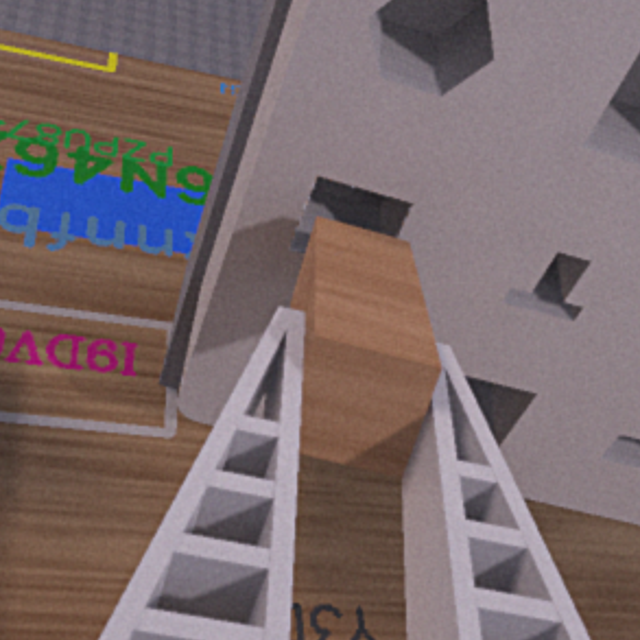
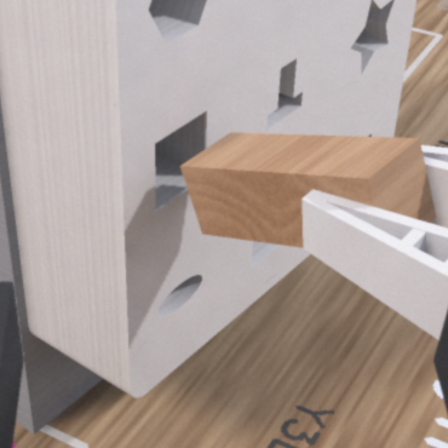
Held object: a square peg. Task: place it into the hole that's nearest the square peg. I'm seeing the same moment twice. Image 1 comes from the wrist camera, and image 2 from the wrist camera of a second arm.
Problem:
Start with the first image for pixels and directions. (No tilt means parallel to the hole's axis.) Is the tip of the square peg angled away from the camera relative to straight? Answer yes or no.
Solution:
yes
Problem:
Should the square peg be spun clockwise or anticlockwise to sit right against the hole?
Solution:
clockwise
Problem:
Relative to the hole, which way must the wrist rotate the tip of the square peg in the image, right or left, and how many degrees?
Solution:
Right, 3 degrees
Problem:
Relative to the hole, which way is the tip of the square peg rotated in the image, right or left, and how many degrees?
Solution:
Left, 3 degrees
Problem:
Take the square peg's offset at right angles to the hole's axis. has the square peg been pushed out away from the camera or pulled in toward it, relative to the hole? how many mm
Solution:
pushed out away from the camera, 2.8 mm
